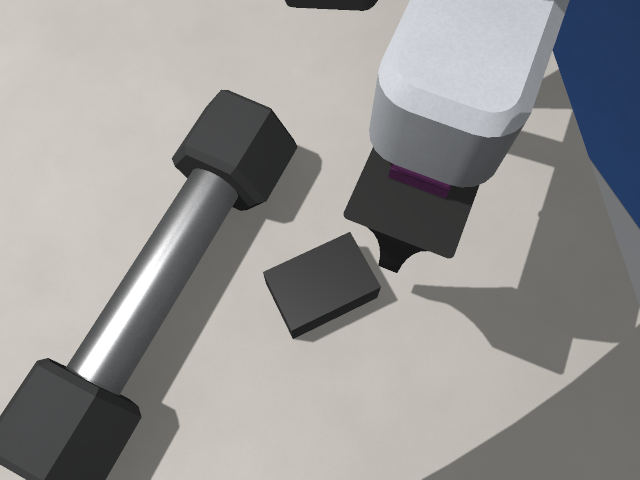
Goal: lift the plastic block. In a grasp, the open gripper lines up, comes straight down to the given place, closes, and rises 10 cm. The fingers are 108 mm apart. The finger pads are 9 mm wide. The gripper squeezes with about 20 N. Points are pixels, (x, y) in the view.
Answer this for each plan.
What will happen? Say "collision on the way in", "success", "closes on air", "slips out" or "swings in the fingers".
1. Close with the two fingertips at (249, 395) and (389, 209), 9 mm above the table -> success
